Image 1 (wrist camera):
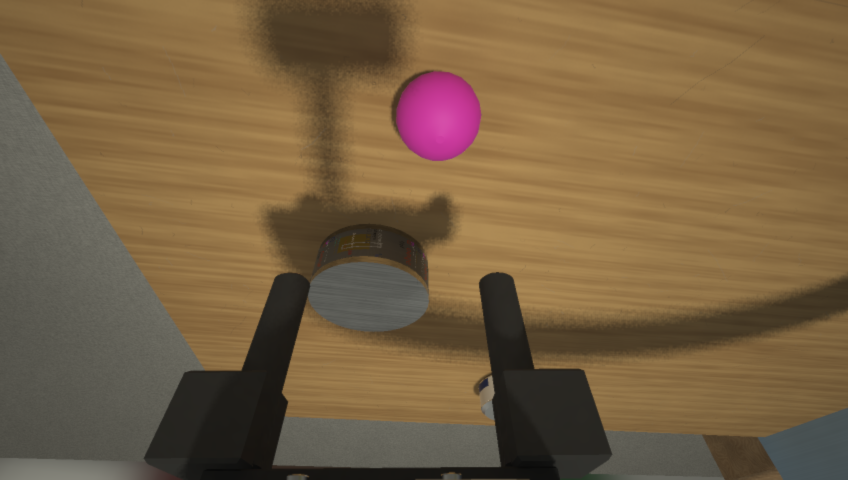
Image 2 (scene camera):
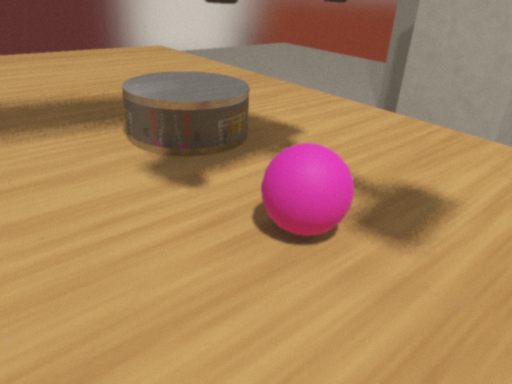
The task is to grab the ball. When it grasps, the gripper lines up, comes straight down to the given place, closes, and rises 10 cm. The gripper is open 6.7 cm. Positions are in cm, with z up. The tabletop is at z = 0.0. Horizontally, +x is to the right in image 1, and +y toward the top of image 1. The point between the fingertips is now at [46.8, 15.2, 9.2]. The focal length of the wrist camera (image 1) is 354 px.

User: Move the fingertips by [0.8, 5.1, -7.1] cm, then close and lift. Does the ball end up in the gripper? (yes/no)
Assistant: no

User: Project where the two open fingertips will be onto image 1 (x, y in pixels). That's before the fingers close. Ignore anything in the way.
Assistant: [337, 80] and [490, 80]

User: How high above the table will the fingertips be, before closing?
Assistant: 2.2 cm
